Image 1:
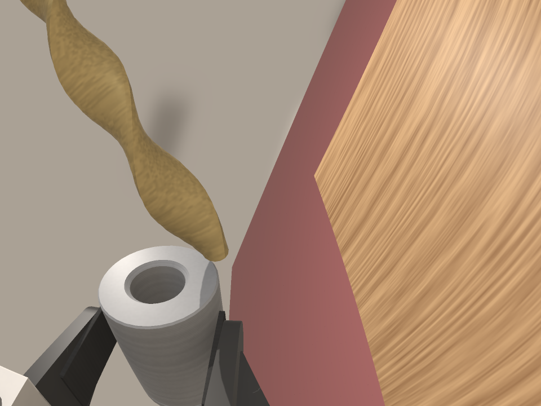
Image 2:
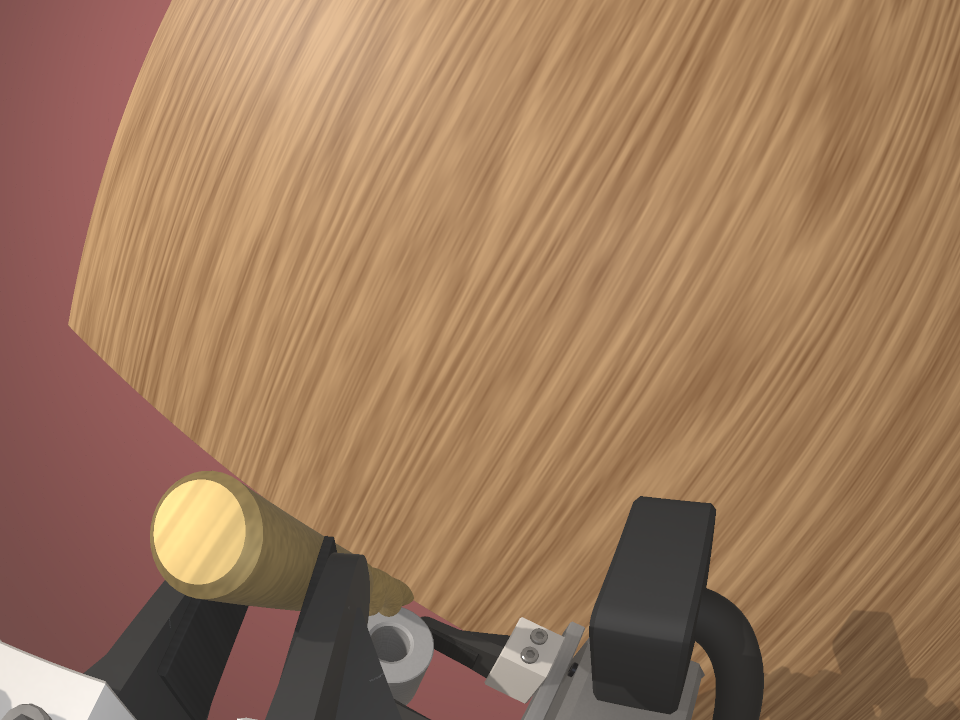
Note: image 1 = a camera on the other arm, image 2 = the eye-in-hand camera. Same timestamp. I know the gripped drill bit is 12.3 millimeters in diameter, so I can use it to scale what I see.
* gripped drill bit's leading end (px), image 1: (214, 250)
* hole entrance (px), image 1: (156, 280)
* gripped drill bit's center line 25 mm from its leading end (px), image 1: (145, 157)
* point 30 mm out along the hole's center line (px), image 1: (128, 145)
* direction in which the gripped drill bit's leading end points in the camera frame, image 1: [0.48, 0.77, 0.41]
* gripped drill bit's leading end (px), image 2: (395, 598)
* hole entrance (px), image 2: (390, 642)
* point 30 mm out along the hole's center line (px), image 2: (401, 600)
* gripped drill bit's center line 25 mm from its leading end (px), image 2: (382, 595)
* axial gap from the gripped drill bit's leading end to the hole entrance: 4.0 mm
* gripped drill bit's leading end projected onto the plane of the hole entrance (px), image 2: (393, 604)
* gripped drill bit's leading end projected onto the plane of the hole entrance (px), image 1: (216, 264)

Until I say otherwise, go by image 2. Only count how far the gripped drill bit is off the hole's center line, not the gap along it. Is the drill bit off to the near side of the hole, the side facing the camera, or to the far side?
far

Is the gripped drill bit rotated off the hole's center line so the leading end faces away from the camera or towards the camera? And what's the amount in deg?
28 degrees away

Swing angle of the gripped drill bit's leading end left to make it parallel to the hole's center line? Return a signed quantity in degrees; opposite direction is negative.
8

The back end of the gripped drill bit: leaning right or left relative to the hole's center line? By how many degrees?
8 degrees left
